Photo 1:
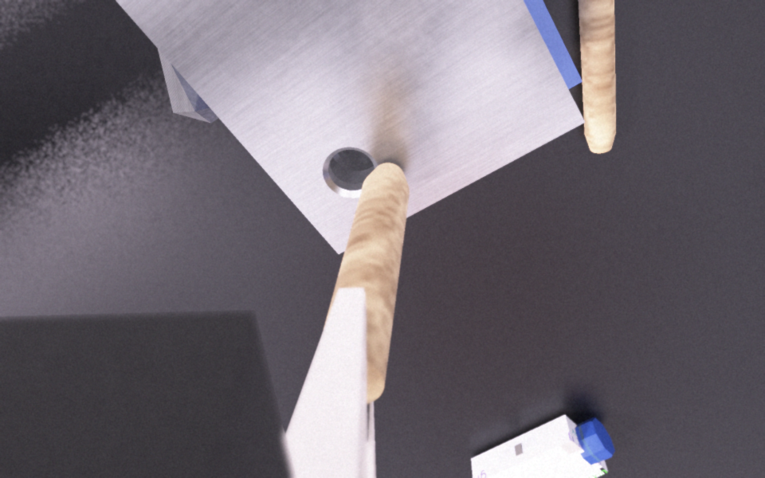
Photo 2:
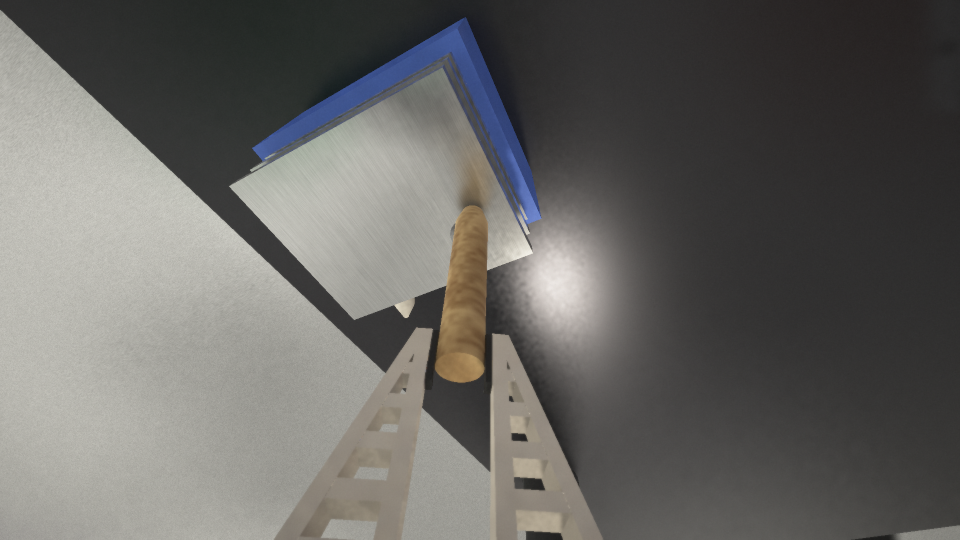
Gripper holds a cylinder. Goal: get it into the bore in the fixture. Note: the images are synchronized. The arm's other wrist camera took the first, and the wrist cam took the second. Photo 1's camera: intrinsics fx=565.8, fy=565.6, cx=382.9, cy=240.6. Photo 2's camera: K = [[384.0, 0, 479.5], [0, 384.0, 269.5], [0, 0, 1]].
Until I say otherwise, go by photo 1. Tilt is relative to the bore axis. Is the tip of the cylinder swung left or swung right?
It's swung right.
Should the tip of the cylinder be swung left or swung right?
It should be swung left.
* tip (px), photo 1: [388, 177]
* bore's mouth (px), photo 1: [350, 173]
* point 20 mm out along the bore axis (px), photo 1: [343, 212]
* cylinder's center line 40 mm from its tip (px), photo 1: [370, 268]
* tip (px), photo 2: [472, 214]
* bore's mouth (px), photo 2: [469, 235]
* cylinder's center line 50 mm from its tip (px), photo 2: [464, 307]
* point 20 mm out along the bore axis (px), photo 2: [466, 263]
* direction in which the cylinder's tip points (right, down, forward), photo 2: [0.03, -0.64, 0.76]
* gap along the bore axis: 1.6 mm
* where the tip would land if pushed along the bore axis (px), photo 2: [472, 213]
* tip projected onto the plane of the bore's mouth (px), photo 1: [388, 174]
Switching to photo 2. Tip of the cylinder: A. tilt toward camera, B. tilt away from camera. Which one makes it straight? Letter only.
B
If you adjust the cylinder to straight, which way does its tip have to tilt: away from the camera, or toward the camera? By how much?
Away from the camera, 3.2 degrees
